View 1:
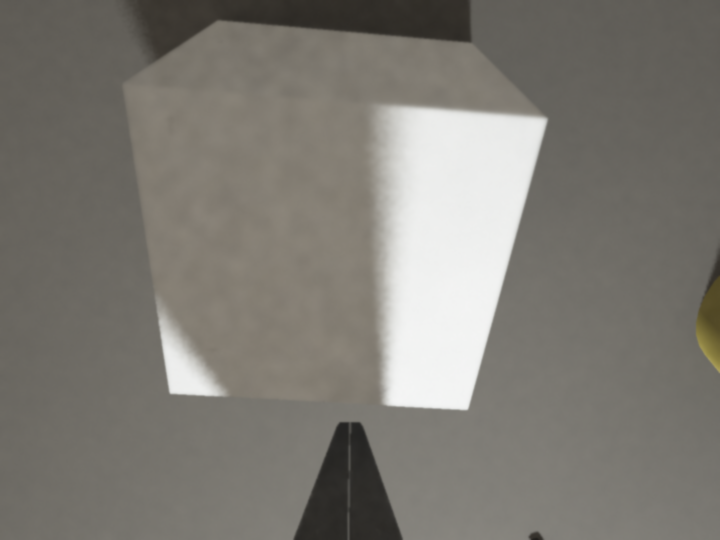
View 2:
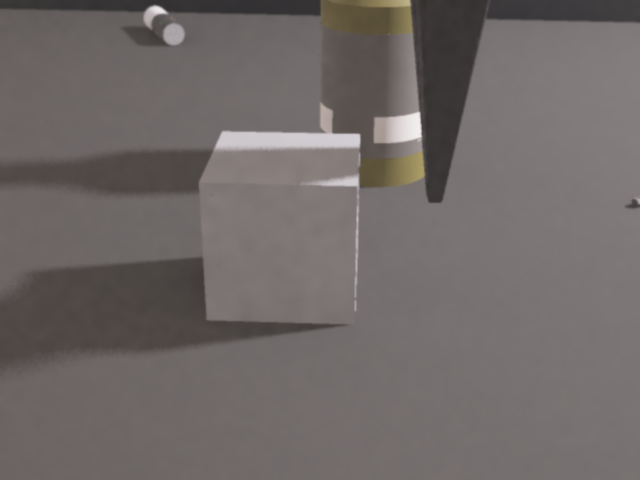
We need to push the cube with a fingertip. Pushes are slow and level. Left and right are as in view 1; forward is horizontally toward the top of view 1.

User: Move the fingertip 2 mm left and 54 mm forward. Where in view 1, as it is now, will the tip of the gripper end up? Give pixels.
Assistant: (333, 232)

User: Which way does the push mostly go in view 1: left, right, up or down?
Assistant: up

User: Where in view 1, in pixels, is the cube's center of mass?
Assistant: (334, 202)

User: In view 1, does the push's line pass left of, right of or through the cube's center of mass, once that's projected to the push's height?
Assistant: Through it

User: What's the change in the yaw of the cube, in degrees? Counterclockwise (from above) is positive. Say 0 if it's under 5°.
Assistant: 0
